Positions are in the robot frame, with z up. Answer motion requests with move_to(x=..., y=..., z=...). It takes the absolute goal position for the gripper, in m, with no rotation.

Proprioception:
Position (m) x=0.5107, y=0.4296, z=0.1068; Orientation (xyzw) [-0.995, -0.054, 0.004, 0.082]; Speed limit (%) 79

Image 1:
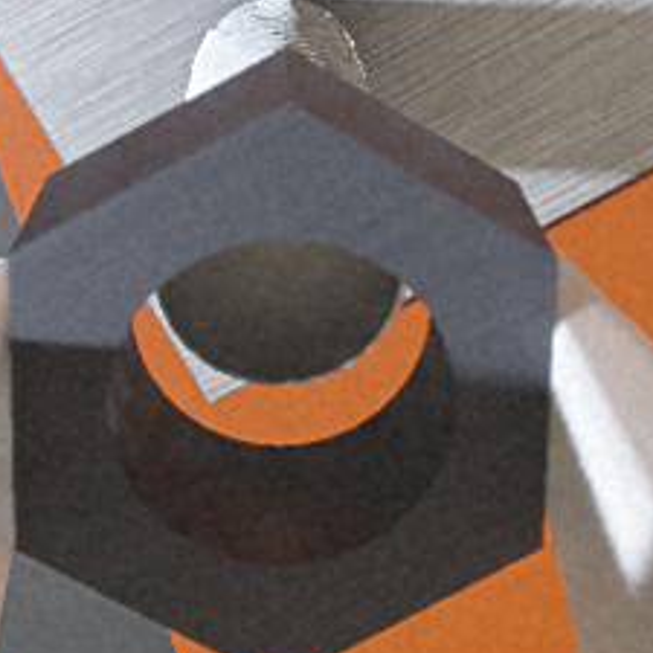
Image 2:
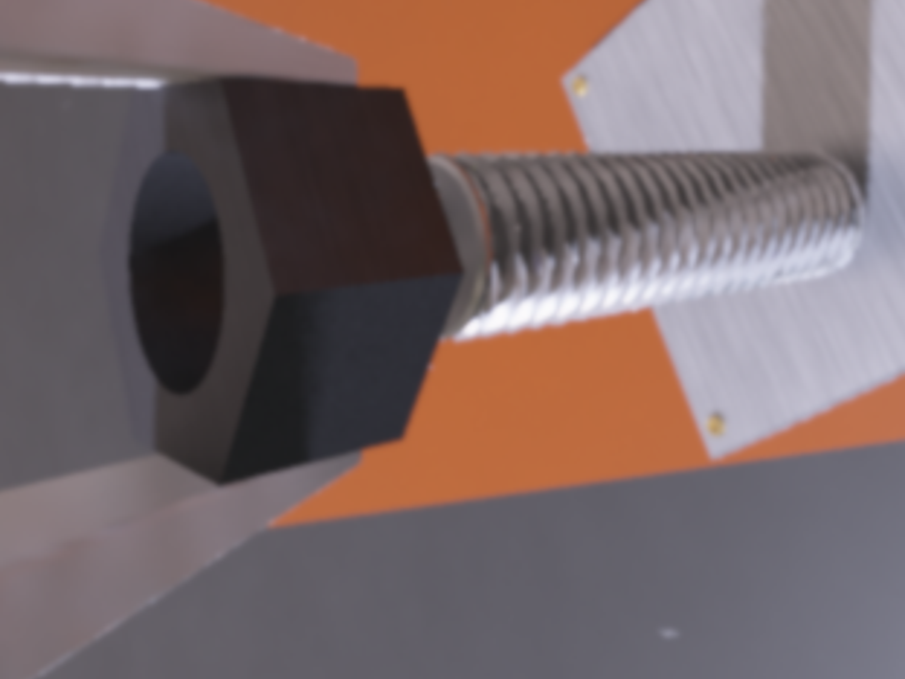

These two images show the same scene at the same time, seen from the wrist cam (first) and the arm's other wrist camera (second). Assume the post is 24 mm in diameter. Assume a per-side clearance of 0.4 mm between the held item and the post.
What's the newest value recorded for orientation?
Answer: [-0.995, -0.054, 0.004, 0.082]
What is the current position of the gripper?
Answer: x=0.5107, y=0.4296, z=0.1068
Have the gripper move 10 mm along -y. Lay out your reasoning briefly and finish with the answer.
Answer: Now at x=0.5107, y=0.4296, z=0.1068
Move by x=0.0000, y=-0.0100, z=0.0000
x: 0.5107 + 0.0000 = 0.5107
y: 0.4296 - 0.0100 = 0.4196
z: 0.1068 + 0.0000 = 0.1068
=> move_to(x=0.5107, y=0.4196, z=0.1068)
